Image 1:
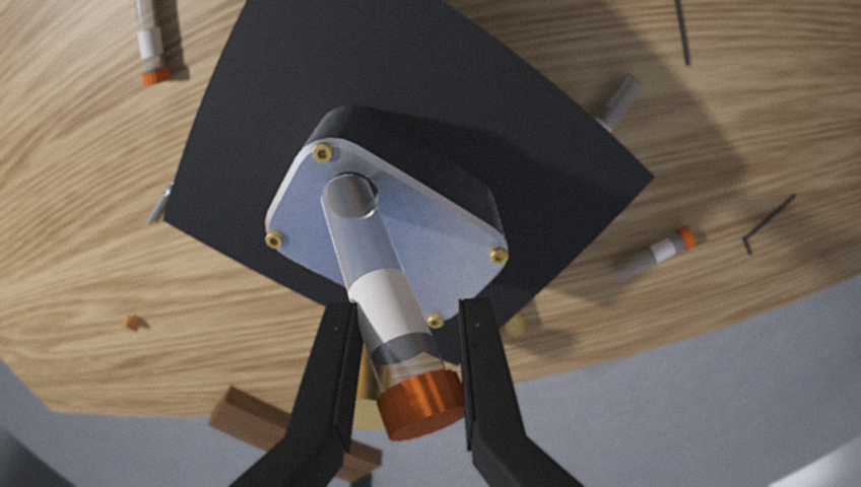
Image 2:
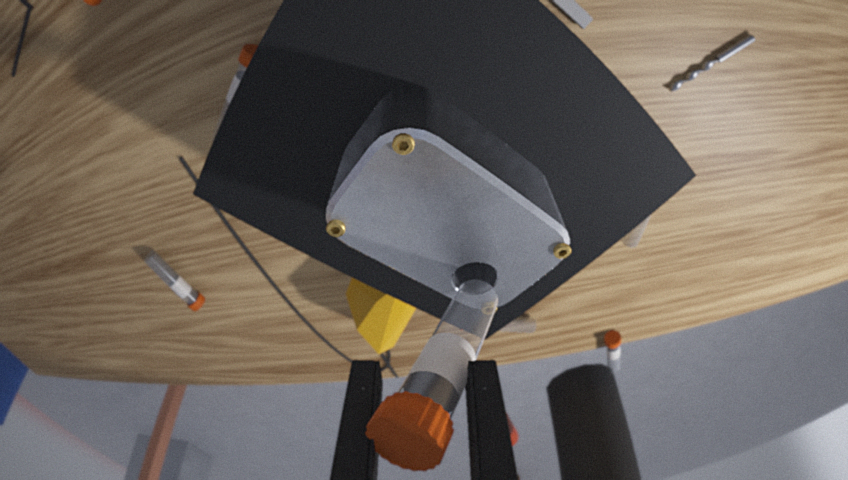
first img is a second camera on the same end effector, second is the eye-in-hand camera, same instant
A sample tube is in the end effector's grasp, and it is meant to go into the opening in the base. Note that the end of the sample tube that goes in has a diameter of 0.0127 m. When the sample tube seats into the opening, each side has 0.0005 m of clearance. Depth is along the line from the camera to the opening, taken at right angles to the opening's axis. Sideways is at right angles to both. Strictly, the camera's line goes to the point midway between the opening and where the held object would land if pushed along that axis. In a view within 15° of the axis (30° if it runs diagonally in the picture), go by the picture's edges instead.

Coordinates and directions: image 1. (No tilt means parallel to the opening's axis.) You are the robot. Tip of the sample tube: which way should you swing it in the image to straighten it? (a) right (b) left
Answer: a
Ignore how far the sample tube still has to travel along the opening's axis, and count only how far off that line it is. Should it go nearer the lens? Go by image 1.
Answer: No
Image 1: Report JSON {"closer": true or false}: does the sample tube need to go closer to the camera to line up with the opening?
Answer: {"closer": false}
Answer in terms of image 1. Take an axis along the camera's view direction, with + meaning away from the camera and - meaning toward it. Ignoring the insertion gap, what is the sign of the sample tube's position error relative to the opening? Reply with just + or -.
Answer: -
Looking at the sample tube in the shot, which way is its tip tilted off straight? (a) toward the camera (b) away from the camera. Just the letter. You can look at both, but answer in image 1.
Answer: a
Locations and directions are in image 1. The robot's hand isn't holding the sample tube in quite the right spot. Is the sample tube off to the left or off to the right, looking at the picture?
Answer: It's off to the left.
